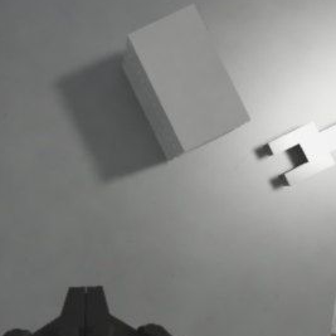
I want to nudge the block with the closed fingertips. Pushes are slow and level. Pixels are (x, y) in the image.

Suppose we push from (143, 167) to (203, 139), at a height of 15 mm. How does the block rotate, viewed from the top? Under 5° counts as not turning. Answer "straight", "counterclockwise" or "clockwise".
counterclockwise
